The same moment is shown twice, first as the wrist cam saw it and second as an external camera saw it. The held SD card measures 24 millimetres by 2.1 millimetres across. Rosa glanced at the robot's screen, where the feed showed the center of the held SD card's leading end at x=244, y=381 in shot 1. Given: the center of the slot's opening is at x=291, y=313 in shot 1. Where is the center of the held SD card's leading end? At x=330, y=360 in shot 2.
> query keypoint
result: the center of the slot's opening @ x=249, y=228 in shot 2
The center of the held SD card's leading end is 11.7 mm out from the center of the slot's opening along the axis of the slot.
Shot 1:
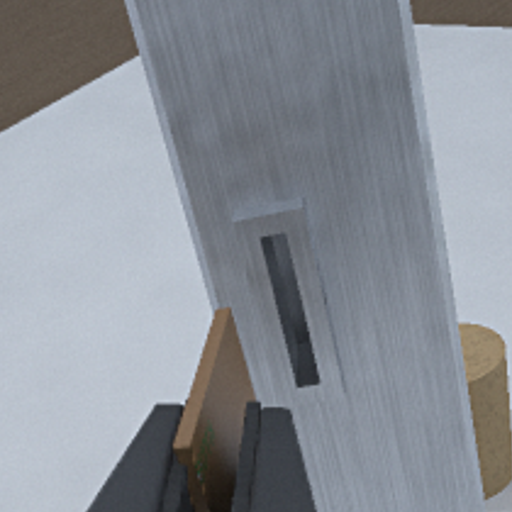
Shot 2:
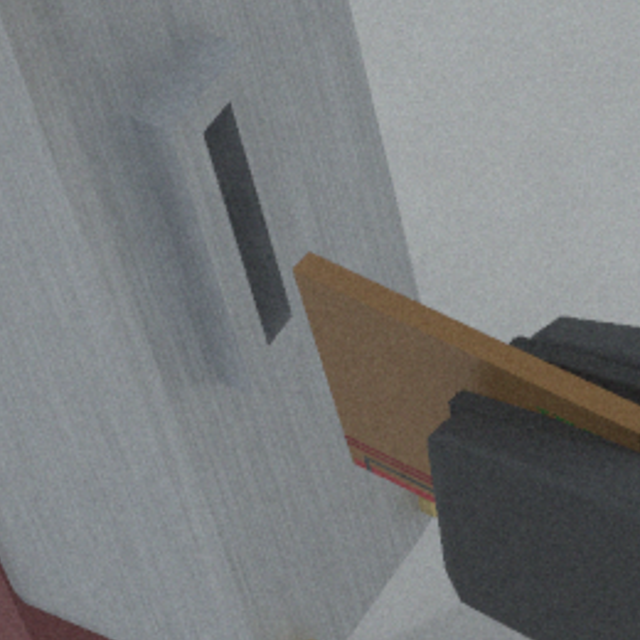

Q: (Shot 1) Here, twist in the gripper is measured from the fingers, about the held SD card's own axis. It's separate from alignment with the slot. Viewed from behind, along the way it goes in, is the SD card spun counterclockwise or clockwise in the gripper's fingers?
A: counterclockwise

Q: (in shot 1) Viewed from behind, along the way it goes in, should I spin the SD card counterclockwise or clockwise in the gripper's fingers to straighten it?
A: clockwise

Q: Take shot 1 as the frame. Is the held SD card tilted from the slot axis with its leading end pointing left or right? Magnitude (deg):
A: 6° right

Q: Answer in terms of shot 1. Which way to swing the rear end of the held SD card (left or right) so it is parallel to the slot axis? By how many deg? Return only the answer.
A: 6° right

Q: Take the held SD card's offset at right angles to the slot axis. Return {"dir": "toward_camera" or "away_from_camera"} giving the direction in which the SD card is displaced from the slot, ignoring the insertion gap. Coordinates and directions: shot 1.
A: {"dir": "away_from_camera"}

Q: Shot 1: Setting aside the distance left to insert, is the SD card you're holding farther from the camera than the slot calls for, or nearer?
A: Farther

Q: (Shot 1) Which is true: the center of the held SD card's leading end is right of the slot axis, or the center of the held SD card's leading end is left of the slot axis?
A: Left

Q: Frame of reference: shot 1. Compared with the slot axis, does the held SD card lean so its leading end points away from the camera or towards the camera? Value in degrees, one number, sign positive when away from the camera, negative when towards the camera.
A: -1

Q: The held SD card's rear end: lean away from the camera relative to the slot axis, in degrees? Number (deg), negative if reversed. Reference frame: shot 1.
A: 1

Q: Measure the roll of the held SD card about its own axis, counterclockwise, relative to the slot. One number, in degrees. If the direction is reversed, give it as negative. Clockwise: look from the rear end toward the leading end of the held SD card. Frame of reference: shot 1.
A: 1

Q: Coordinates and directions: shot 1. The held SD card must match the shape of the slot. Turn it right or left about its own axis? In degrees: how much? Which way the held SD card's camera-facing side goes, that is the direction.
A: 1° right
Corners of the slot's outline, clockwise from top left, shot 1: x=259, y=237, x=285, y=232, x=321, y=384, x=296, y=388
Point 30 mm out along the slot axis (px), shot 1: x=289, y=432
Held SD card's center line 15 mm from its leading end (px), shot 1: x=228, y=443
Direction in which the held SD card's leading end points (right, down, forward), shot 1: [0.17, -0.60, 0.78]
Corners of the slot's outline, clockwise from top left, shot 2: x=230, y=100, x=292, y=315, x=268, y=346, x=202, y=132
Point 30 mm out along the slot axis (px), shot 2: x=574, y=348
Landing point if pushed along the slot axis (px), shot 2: x=206, y=312
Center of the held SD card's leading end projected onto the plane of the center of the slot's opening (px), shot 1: x=247, y=338

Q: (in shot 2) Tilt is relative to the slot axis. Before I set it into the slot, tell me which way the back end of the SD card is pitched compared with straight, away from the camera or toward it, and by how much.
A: Toward the camera by 4°
